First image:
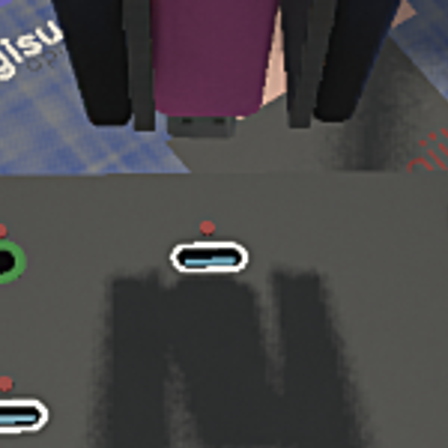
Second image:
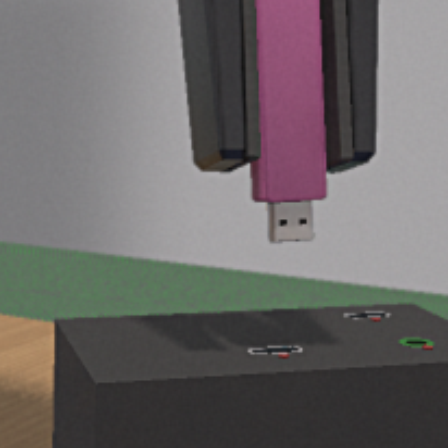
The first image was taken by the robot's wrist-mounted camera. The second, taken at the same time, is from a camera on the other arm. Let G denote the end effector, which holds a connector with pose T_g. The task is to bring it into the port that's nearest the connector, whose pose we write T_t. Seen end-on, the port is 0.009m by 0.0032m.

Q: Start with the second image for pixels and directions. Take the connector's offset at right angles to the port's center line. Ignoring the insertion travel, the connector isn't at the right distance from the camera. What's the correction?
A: Move it farther from the camera.
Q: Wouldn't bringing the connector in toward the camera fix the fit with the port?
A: No
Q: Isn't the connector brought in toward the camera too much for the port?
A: Yes
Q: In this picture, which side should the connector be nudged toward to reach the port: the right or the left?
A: It should be nudged toward the left.
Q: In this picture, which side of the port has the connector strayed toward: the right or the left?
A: It has strayed toward the right.
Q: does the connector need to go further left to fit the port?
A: yes
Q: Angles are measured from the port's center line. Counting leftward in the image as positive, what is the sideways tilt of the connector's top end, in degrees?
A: 4°
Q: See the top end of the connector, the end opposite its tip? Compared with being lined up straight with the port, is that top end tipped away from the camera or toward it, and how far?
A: Away from the camera, 5 degrees.
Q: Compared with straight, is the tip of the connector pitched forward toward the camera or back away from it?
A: The tip is pitched forward toward the camera.
